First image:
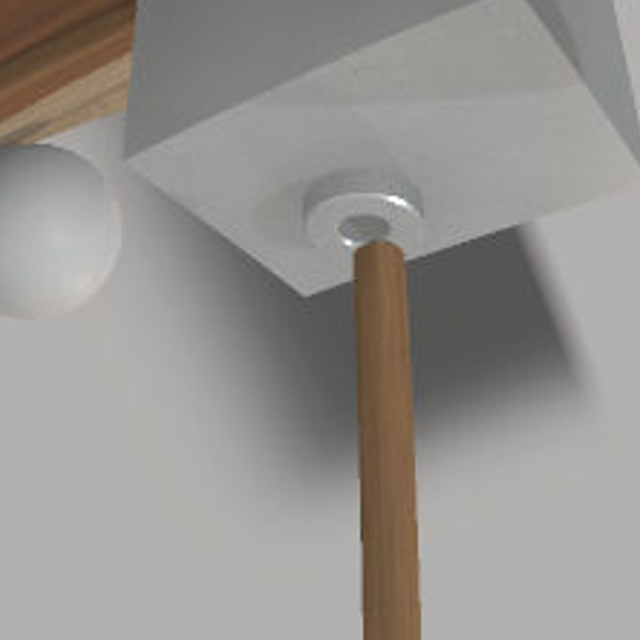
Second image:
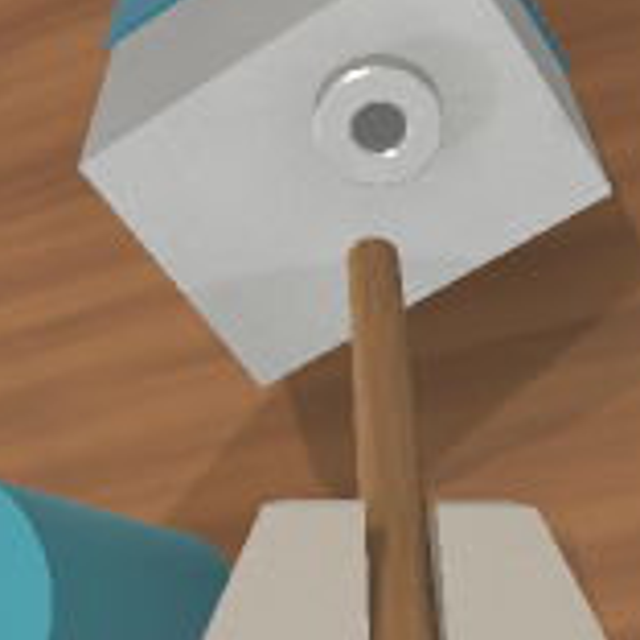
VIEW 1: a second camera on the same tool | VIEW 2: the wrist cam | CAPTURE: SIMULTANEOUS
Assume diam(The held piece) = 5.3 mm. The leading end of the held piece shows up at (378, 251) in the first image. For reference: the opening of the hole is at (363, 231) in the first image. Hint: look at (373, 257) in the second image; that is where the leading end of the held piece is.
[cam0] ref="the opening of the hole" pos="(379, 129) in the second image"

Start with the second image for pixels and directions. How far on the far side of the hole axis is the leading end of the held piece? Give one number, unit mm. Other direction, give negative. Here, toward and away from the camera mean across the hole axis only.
+9.8

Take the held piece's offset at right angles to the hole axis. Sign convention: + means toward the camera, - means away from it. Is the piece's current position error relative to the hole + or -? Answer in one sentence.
The error is -.

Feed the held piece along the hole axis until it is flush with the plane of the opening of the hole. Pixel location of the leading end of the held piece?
(369, 213)

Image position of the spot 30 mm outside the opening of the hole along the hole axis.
(396, 271)

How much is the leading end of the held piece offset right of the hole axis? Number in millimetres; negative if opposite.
-2.0

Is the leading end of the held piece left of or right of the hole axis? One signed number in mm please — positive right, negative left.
-2.0

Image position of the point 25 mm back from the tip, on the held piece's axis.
(383, 390)

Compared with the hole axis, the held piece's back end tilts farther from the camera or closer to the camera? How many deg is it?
1.4 degrees closer

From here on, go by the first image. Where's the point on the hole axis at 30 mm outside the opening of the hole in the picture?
(371, 468)

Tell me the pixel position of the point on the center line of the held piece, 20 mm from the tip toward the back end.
(385, 425)

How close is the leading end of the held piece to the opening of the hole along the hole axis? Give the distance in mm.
9.7 mm

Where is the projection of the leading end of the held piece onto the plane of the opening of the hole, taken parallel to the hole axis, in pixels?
(375, 178)

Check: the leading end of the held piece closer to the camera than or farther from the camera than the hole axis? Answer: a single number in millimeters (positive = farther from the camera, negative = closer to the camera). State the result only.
-9.9
